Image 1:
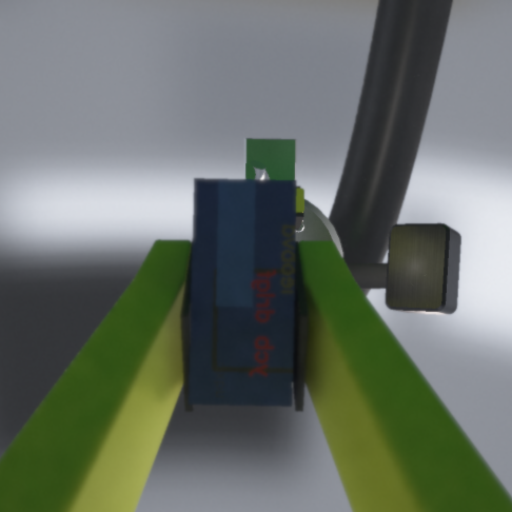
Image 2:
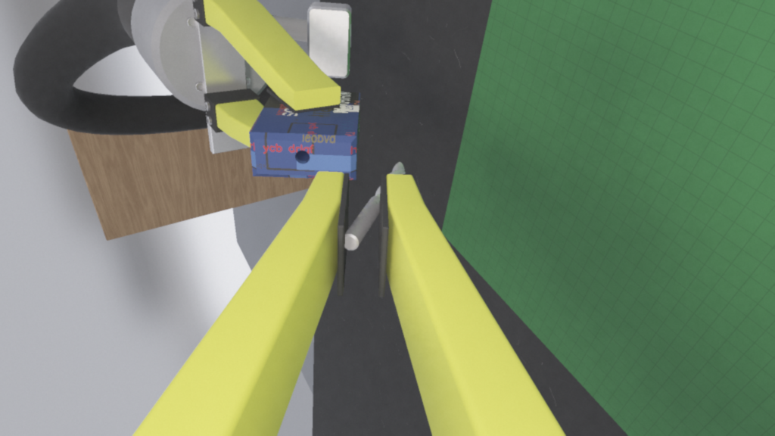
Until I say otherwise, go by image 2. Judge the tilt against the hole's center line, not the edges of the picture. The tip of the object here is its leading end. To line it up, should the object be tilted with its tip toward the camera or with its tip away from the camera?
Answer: Tilt it 4° with its tip toward the camera.
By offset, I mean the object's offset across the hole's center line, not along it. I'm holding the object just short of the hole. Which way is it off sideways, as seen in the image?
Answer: Right.
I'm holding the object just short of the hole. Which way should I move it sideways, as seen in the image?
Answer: Left.
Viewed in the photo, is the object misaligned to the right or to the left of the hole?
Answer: Right
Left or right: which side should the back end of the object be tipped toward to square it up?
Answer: Right
